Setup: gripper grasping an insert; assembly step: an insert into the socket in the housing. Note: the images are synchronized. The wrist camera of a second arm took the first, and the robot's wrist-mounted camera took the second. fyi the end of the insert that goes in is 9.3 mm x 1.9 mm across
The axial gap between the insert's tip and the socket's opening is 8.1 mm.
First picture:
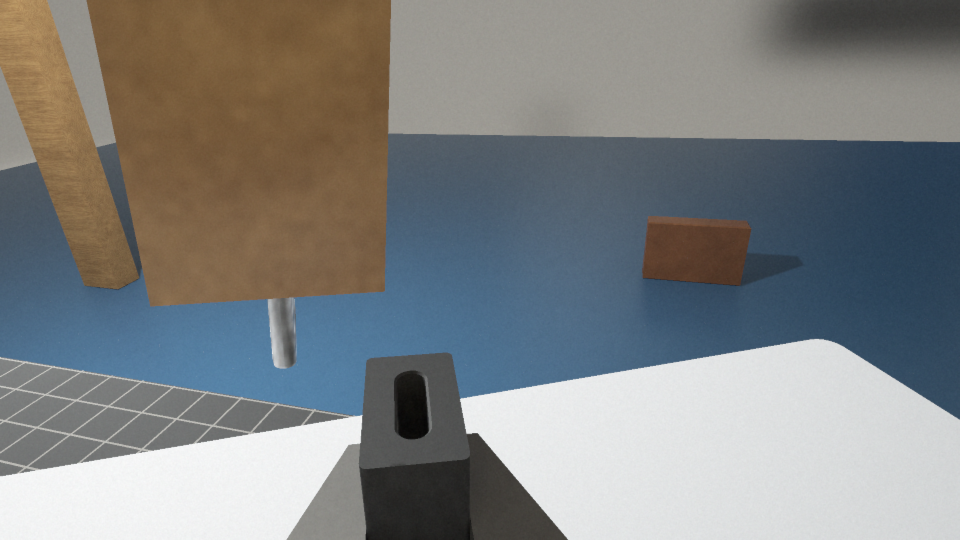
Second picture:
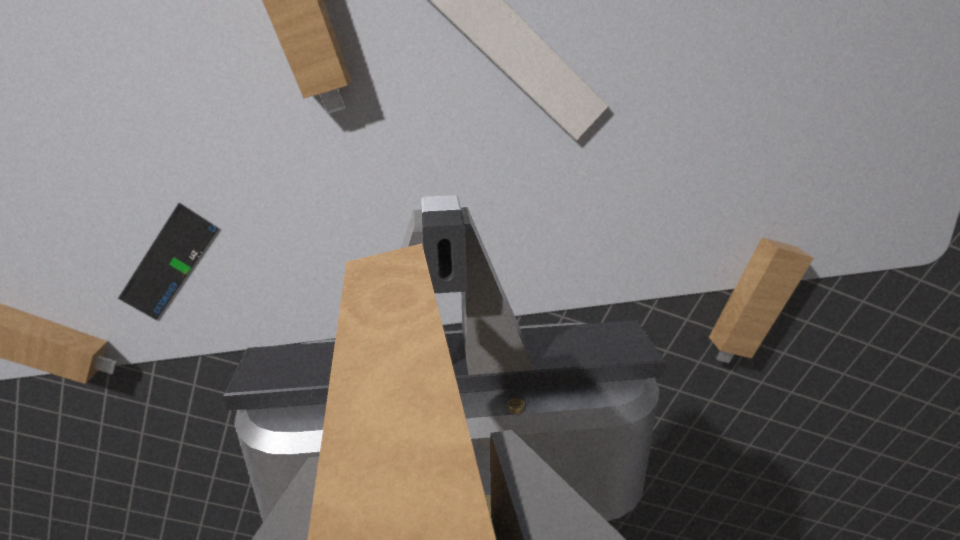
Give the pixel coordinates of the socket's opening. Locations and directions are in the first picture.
(412, 401)
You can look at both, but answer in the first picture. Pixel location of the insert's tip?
(285, 341)
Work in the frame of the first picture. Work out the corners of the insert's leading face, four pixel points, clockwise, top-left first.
(276, 319), (295, 317), (296, 366), (273, 369)
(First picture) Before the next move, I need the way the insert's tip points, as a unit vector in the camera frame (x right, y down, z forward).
[-0.07, 0.91, 0.41]
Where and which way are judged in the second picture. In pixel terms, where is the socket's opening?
(445, 260)
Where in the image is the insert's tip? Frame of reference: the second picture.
(395, 278)
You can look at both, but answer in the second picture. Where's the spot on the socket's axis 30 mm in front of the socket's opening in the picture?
(453, 326)
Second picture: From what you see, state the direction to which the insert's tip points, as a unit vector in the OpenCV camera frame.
[-0.16, -0.42, 0.89]
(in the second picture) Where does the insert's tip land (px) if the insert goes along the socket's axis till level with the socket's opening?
(397, 263)
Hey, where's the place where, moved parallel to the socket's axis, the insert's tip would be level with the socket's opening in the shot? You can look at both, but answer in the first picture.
(297, 411)
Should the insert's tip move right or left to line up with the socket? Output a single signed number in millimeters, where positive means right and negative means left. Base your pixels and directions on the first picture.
11
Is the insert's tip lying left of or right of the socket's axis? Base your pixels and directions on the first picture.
left
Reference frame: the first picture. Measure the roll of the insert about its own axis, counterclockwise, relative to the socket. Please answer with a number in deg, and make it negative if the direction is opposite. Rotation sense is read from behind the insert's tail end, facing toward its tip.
9
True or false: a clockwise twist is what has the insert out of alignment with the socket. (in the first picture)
False
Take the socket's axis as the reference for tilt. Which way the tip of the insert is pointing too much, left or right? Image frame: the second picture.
It points too much to the left.
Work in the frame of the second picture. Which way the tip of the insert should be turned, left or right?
It should be turned to the right.
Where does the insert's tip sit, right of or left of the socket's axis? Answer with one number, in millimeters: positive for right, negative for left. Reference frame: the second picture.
-11
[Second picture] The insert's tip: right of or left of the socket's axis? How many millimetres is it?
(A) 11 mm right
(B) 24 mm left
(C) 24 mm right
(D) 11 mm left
D
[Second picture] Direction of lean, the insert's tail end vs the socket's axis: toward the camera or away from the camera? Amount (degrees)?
0 degrees
